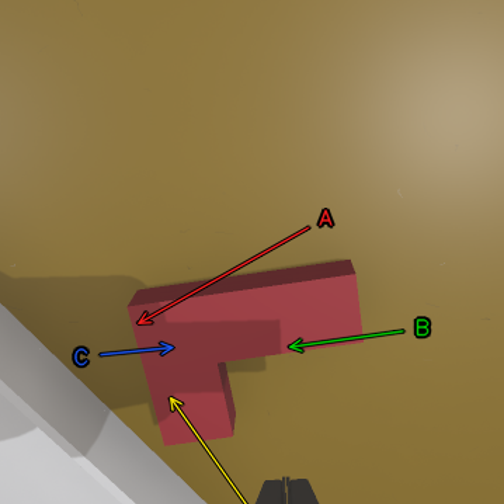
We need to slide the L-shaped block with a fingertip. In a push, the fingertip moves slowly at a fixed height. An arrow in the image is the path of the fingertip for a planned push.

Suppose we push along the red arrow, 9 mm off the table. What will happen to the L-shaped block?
It slides, and turns counterclockwise by about 10° (seen from above).
